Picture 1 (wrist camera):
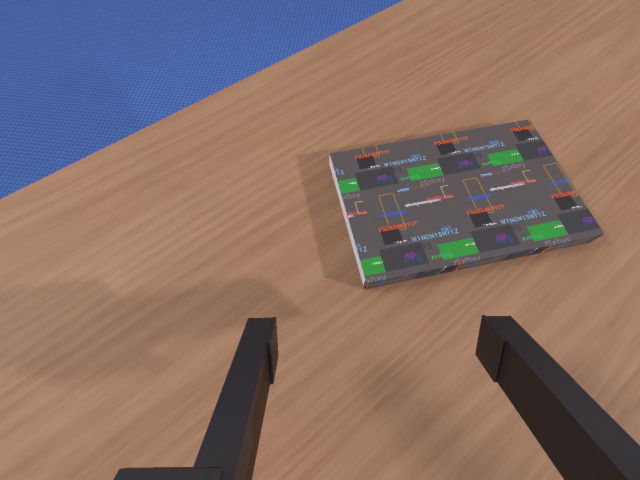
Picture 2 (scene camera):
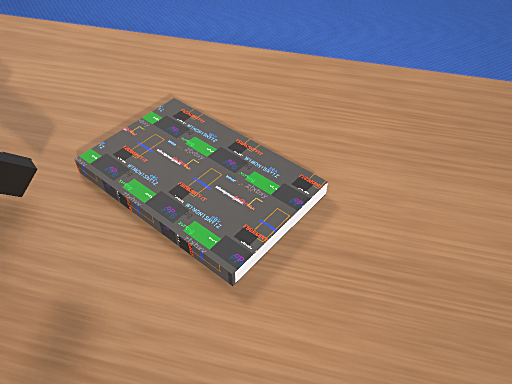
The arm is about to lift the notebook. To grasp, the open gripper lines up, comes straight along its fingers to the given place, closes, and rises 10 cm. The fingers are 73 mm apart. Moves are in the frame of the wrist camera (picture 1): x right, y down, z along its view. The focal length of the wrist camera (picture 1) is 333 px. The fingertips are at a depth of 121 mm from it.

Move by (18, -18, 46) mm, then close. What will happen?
It slips out as the fingers close.
